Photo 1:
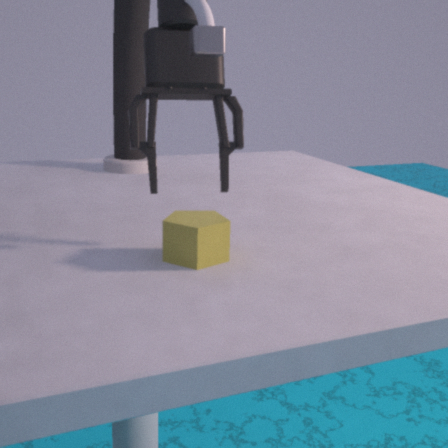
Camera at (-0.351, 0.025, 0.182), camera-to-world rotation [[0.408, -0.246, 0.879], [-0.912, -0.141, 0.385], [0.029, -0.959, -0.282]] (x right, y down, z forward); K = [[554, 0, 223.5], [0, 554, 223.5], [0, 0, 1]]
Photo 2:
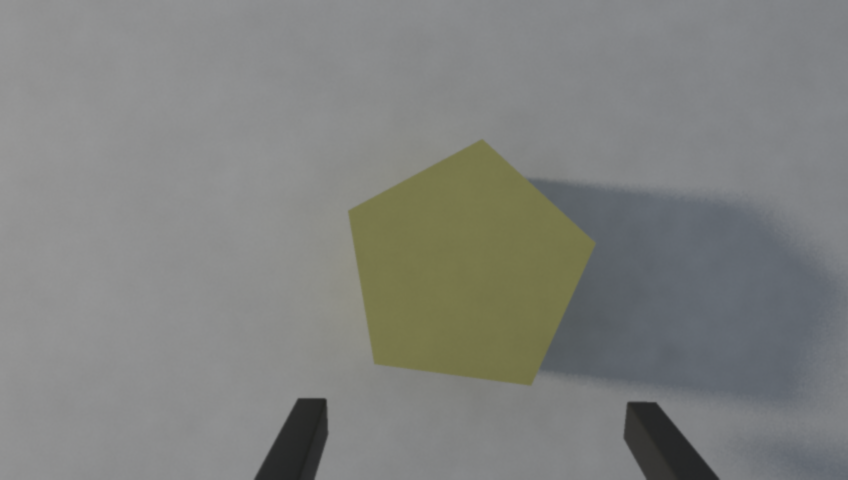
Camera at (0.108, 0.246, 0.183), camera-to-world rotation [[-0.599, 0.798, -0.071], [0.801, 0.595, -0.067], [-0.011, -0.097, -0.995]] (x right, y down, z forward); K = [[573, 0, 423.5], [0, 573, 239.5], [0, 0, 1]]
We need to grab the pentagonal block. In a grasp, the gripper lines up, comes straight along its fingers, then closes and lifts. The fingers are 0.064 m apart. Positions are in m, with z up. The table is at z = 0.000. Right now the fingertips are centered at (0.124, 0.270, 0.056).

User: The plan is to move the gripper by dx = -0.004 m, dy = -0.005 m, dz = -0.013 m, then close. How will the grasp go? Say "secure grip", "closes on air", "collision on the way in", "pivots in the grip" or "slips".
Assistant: closes on air

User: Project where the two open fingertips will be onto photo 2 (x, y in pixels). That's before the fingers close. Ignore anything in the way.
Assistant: (331, 378) and (599, 381)

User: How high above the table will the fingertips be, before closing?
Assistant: 0.043 m
